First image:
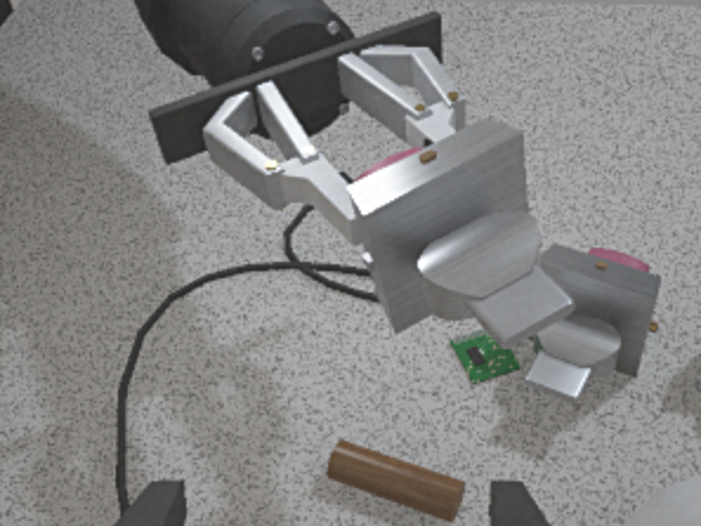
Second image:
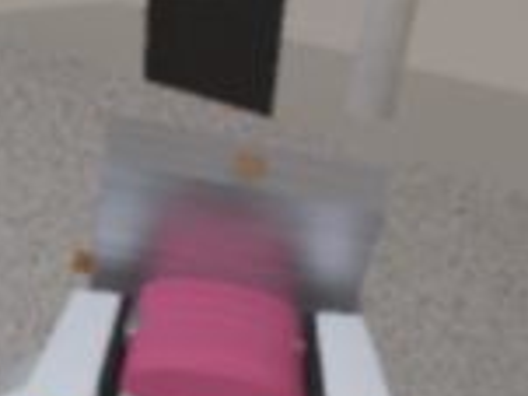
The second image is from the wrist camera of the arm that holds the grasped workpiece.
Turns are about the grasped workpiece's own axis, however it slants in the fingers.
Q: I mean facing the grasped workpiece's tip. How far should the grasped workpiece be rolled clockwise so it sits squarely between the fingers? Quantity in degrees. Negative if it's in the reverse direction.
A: +6
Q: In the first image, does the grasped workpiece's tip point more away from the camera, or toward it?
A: toward
